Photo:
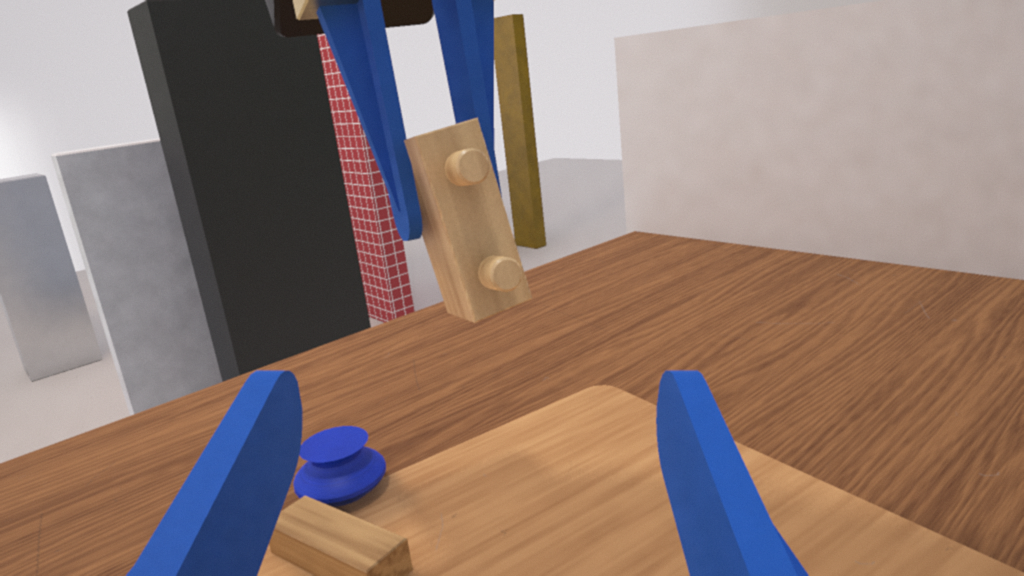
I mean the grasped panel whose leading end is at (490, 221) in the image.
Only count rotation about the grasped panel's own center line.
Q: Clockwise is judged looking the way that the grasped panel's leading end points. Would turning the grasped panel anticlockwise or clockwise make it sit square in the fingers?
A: Anticlockwise
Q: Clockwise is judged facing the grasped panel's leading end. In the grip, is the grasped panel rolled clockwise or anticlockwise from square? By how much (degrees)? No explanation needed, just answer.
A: 7° anticlockwise
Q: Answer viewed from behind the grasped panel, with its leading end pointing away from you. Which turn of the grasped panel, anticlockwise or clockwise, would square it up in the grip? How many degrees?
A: 7° anticlockwise
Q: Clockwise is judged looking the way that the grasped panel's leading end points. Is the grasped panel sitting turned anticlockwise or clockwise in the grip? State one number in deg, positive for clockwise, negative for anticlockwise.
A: +7
